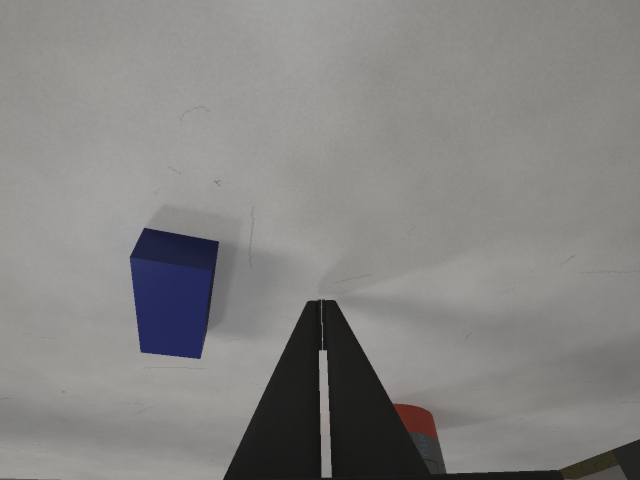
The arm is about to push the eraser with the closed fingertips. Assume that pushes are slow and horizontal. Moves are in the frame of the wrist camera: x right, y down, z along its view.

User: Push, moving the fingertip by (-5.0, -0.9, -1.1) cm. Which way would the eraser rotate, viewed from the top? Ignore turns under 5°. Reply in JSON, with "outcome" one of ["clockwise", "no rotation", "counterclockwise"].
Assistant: {"outcome": "counterclockwise"}

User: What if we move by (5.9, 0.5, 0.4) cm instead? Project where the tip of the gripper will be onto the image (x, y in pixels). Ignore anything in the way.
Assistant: (478, 315)

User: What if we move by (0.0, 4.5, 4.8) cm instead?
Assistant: (321, 377)

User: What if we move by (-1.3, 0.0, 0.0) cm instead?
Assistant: (284, 304)
